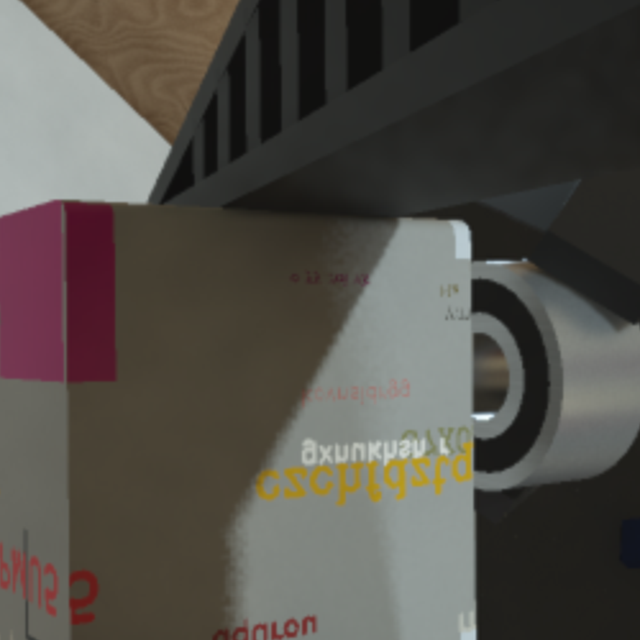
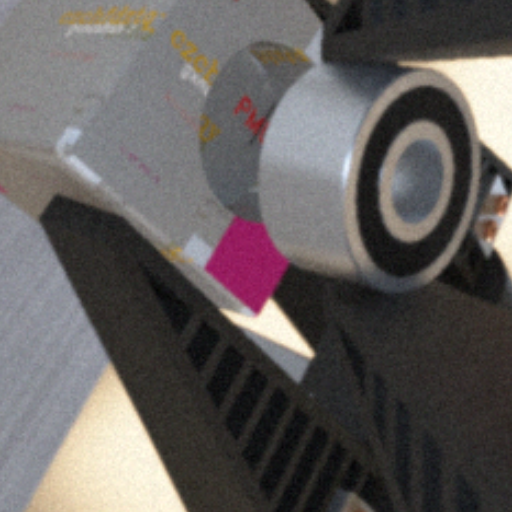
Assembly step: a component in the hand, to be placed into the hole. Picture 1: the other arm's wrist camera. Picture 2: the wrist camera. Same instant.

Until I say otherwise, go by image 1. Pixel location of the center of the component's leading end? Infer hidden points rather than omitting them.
[479, 375]

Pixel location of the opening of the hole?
[360, 461]

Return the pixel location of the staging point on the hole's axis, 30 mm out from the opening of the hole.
[542, 447]

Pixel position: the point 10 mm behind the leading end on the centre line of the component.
[534, 371]

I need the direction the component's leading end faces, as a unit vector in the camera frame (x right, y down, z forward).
[-0.89, 0.04, -0.45]

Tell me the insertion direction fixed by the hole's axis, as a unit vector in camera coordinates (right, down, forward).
[-0.87, 0.01, -0.49]

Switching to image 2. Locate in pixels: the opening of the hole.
[270, 131]

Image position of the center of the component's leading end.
[335, 164]

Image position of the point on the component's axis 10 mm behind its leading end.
[388, 175]

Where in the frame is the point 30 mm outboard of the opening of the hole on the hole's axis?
[406, 146]

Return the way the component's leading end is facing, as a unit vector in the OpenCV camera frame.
[-0.76, -0.09, 0.65]

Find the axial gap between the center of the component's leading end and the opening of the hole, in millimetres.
26.3

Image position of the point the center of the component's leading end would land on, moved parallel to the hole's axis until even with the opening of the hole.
[218, 148]

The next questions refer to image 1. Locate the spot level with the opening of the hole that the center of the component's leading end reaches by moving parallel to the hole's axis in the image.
[322, 381]

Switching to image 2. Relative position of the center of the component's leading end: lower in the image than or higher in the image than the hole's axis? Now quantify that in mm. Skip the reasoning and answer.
4.1 mm lower

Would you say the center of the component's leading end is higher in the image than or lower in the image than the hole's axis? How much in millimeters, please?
4.1 mm lower

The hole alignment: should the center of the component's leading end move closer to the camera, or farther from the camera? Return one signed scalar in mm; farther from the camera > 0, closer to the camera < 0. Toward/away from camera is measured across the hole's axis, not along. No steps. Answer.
11.5

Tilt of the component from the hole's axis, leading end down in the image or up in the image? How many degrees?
2.7° up

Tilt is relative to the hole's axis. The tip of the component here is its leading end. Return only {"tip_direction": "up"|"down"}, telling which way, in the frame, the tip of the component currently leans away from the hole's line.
{"tip_direction": "up"}

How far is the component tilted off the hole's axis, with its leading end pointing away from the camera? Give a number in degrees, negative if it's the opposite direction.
-1.3
